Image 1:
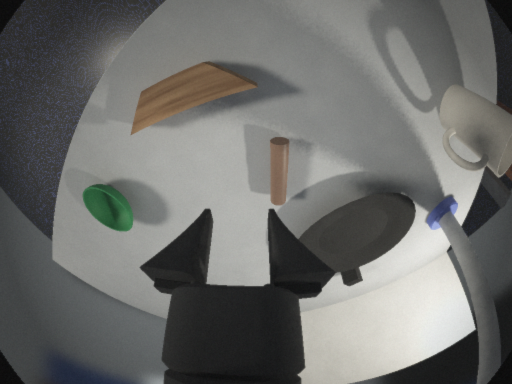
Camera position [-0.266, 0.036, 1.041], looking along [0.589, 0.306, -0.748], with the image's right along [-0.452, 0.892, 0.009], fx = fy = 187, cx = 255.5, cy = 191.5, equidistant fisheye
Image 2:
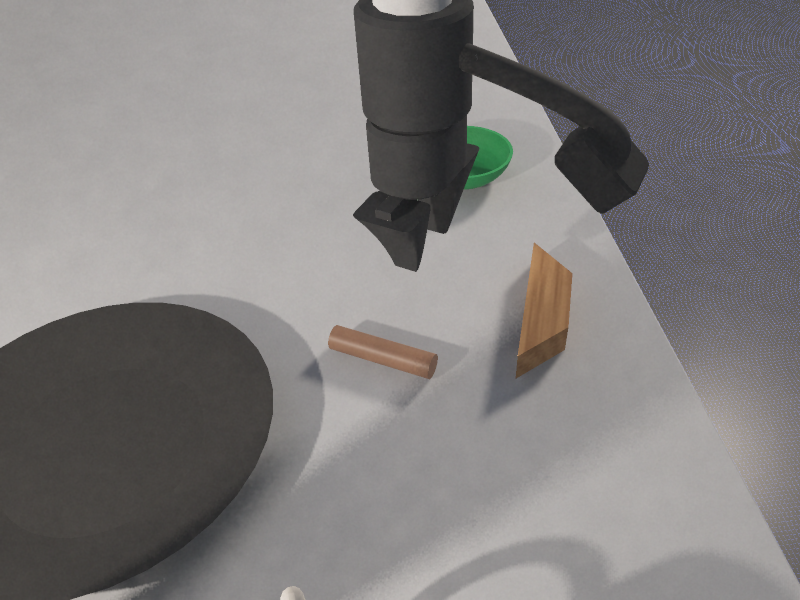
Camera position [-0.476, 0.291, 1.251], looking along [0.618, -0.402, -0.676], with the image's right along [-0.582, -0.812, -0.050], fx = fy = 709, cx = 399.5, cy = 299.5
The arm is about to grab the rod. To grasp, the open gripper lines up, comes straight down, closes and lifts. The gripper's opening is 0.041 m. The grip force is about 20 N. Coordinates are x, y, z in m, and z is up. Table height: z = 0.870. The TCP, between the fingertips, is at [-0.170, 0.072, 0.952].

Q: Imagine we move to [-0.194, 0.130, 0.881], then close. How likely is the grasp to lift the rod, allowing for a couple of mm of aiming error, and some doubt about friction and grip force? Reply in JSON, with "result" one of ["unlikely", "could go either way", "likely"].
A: {"result": "unlikely"}
